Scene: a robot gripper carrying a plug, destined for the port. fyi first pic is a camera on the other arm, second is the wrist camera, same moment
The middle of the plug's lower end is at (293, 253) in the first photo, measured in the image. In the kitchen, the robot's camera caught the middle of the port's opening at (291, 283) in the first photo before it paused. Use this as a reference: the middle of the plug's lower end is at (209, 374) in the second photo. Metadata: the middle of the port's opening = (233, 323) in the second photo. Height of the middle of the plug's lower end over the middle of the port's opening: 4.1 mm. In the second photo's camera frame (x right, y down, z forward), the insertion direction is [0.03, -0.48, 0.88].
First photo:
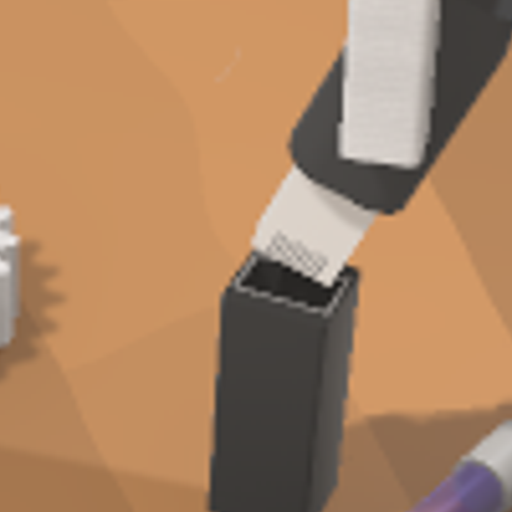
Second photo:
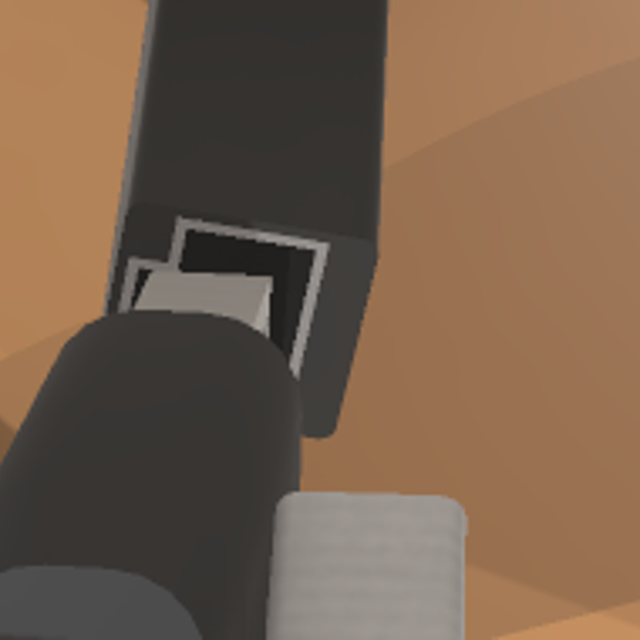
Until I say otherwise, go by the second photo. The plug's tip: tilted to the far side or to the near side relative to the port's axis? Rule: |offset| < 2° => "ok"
Far side
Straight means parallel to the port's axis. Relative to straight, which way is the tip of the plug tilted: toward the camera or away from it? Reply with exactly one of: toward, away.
away
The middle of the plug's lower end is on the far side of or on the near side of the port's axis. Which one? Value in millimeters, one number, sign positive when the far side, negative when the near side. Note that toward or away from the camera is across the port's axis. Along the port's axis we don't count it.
0.3
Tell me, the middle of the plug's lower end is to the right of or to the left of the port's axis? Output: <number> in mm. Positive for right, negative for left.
-1.0
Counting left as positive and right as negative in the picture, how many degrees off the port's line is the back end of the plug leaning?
5°
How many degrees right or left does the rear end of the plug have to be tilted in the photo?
5° right.
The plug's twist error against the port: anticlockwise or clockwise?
The twist error is anticlockwise.
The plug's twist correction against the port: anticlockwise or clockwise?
The twist correction is clockwise.
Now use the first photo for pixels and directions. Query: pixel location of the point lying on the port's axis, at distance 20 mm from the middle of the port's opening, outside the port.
(302, 158)
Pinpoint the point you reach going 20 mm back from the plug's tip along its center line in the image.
(365, 141)
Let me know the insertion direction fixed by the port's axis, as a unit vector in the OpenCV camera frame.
[0.00, 0.76, 0.65]
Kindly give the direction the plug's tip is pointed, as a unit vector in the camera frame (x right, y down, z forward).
[-0.39, 0.67, 0.64]
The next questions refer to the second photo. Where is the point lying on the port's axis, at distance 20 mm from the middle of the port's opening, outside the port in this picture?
(208, 581)
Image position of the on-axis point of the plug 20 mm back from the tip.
(159, 505)
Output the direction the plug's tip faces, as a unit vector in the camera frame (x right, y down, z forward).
[0.07, -0.10, 0.99]
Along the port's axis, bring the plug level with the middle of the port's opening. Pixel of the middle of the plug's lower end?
(214, 325)
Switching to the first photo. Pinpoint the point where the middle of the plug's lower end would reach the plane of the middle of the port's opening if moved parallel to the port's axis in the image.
(291, 278)
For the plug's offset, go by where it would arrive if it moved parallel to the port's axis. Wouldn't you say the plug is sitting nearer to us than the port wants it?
No
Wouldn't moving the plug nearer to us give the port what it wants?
Yes
